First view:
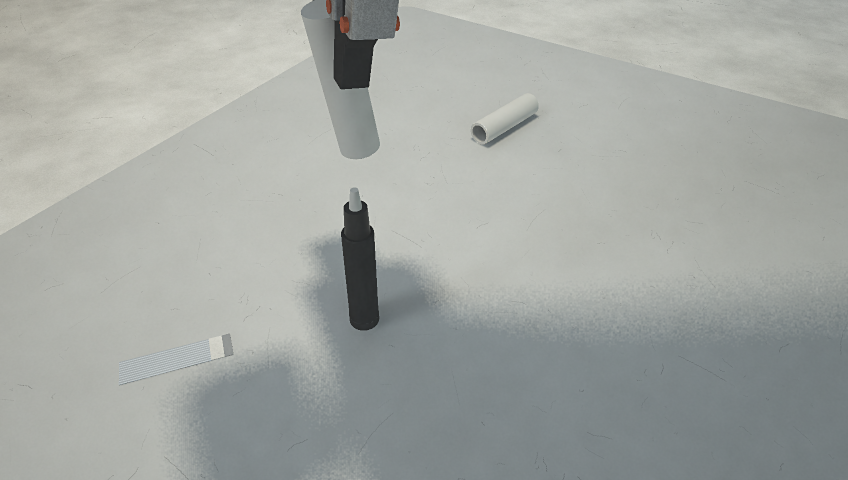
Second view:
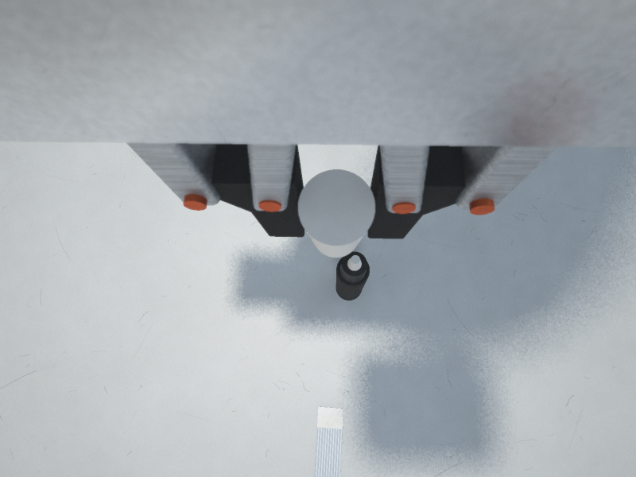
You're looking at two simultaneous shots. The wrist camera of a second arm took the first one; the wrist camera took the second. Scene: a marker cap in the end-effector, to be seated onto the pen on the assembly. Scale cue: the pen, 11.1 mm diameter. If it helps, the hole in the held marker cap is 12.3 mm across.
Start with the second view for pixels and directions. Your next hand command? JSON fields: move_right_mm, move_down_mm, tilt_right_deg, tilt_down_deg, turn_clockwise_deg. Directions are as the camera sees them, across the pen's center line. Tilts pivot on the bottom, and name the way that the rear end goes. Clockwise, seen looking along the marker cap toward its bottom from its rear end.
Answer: {"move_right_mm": 7.3, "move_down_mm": 6.0, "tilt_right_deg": 0, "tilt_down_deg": -9, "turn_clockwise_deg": 0}
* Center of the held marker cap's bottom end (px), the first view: (360, 146)
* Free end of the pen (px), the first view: (354, 189)
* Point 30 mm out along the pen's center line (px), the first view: (348, 125)
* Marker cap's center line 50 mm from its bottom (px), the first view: (330, 29)
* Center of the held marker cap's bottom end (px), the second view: (336, 234)
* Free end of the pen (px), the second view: (355, 259)
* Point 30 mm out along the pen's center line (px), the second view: (360, 240)
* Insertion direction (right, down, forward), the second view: [0.04, 0.24, 0.97]
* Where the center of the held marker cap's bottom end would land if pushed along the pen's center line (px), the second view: (335, 243)
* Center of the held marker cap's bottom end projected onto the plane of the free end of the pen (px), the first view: (362, 176)
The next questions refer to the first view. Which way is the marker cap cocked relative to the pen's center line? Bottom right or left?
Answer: Right
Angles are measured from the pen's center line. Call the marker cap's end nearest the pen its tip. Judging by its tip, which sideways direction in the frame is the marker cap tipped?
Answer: Right
